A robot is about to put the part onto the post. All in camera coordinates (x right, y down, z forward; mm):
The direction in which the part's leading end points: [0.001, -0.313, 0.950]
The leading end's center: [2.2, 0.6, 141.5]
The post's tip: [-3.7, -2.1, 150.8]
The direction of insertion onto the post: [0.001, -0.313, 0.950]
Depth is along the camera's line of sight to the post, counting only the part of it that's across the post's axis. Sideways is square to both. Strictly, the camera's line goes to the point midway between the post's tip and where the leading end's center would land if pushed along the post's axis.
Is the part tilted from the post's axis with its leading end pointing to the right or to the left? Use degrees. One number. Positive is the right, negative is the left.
0
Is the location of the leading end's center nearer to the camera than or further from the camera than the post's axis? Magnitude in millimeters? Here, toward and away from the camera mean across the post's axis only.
0 mm
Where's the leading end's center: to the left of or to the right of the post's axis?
right
